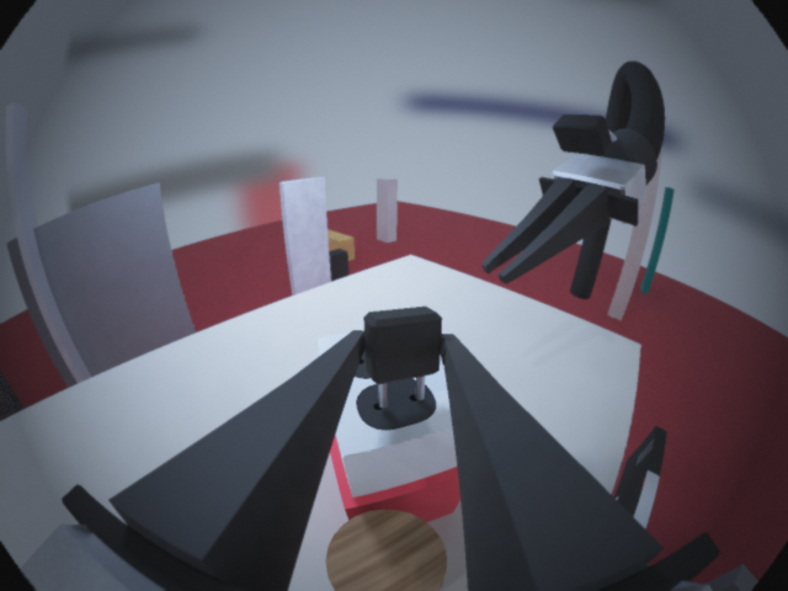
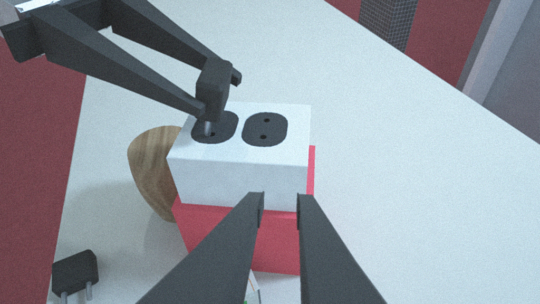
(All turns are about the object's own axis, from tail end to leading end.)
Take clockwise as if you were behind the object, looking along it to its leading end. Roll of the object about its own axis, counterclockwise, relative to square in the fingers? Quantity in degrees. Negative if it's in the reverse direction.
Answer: 24

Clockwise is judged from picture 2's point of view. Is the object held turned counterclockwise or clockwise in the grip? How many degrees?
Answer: Counterclockwise, 24°

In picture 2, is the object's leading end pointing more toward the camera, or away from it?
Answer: Away

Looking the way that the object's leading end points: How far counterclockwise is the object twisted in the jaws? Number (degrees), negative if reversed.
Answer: 24

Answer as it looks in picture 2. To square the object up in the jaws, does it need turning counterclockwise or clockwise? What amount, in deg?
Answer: Clockwise, 24°
